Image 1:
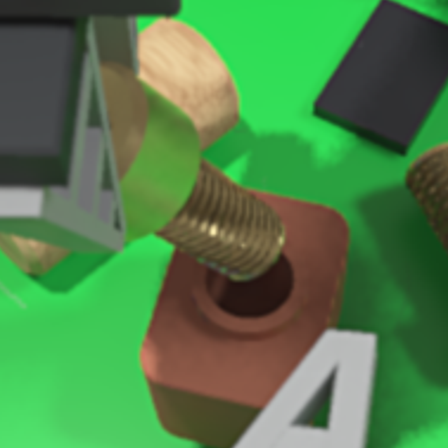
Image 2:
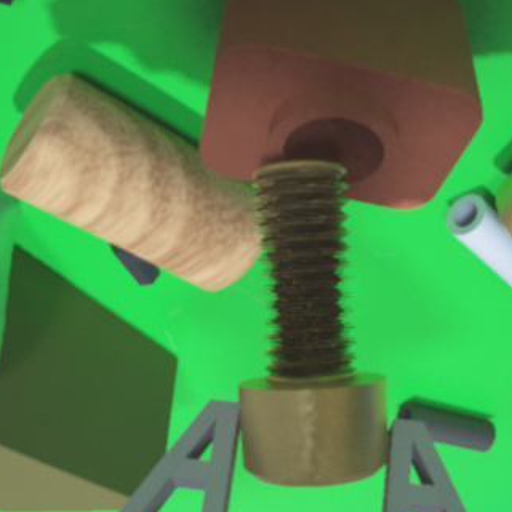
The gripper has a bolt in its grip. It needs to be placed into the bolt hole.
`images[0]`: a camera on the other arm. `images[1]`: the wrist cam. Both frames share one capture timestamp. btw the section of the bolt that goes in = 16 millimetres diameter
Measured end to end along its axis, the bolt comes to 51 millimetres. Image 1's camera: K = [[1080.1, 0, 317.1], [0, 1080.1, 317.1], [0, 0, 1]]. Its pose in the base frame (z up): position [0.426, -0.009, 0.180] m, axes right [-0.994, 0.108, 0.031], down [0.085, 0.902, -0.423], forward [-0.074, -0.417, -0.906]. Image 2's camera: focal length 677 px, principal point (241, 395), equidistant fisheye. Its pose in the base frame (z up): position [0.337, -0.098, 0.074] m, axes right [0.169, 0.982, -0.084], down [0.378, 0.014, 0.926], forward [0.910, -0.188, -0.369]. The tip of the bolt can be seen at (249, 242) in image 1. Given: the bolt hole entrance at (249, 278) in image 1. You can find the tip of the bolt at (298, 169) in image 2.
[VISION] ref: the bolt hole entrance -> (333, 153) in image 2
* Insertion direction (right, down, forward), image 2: [0.08, -0.93, 0.37]
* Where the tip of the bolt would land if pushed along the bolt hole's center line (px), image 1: (250, 252)
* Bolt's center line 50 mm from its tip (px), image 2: (316, 467)
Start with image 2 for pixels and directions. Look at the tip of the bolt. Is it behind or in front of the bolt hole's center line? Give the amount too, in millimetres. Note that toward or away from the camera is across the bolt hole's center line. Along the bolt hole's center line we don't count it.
0 mm
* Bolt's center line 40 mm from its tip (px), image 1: (118, 158)
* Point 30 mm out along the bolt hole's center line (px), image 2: (331, 306)
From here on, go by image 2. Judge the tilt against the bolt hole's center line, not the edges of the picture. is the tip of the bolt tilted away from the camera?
no
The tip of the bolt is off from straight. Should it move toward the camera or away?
away
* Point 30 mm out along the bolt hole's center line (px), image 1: (245, 196)
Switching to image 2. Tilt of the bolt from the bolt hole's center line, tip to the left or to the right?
Left
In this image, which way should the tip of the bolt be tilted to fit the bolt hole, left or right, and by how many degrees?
Right, 6 degrees
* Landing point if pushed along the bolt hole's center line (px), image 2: (299, 151)
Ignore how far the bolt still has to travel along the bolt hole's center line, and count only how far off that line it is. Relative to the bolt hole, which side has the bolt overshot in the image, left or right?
Left
